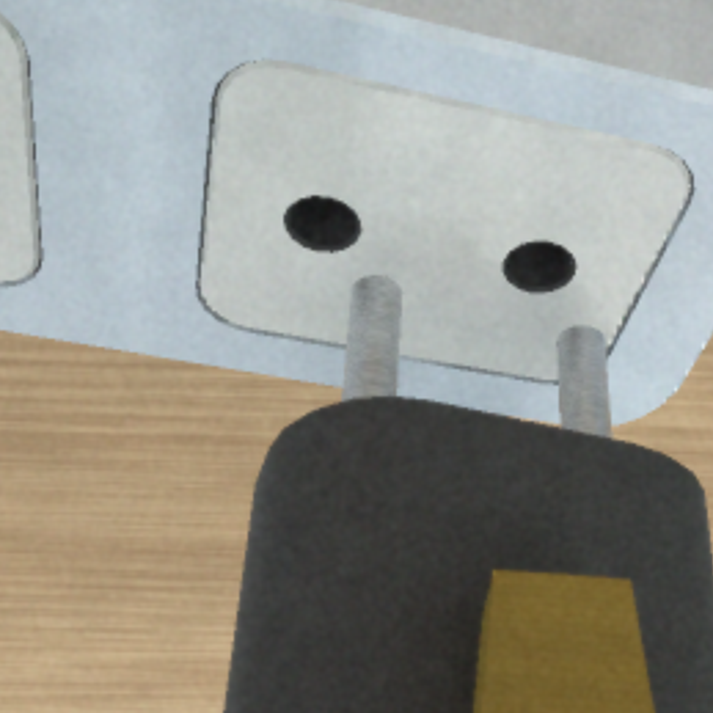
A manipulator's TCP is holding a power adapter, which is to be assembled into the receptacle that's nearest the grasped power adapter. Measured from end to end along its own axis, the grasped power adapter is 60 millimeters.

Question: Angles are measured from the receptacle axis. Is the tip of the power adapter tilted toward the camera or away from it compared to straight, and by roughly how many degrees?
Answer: Toward the camera, 2°

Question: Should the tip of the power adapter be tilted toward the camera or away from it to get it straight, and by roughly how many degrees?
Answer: Away from the camera, 2°

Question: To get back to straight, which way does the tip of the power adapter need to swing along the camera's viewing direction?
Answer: Away from the camera

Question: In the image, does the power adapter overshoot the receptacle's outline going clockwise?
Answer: Yes.

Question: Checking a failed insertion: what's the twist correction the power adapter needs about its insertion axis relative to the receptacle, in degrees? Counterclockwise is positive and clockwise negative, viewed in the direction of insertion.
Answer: 6°

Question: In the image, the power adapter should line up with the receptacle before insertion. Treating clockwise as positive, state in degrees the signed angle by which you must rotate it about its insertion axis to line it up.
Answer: -6°

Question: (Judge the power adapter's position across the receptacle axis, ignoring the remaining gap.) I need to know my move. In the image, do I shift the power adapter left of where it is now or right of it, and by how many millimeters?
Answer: Left of it, 4.5 mm

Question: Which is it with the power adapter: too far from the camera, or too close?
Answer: Too far from the camera, 5.1 mm.
